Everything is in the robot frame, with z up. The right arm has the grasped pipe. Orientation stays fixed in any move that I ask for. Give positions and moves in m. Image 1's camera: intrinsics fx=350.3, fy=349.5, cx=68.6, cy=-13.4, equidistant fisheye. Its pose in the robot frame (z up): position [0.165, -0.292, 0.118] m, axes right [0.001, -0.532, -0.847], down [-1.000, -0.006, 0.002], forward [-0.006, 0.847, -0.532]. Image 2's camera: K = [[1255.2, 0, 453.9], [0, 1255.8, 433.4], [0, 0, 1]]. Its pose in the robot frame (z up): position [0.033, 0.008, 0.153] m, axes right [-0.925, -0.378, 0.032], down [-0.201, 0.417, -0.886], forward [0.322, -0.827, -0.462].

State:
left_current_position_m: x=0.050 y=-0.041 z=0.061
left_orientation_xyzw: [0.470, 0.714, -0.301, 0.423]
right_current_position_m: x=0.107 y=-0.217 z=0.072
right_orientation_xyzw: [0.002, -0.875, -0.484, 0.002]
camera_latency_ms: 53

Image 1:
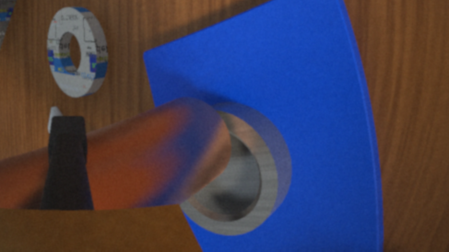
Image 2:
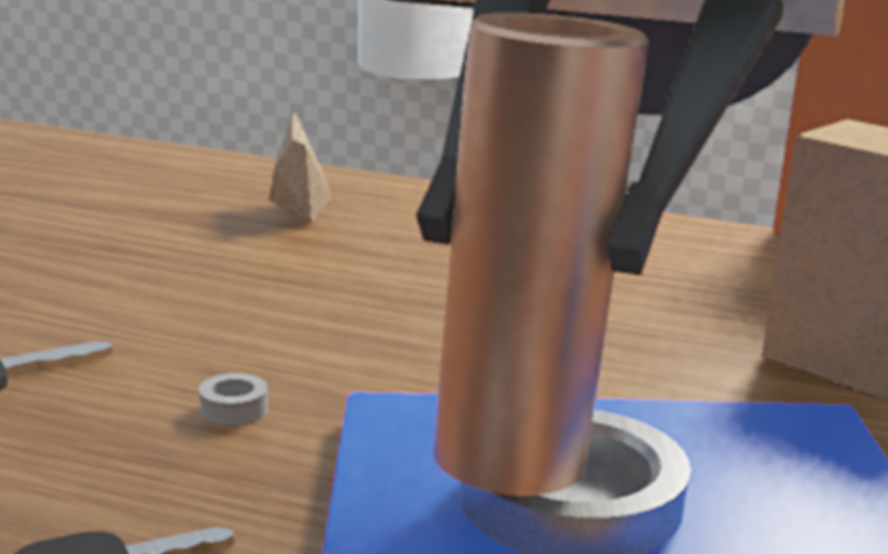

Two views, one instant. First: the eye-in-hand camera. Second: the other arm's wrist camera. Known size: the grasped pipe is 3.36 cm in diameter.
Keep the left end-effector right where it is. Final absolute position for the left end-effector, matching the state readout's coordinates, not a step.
x=0.050 y=-0.041 z=0.061
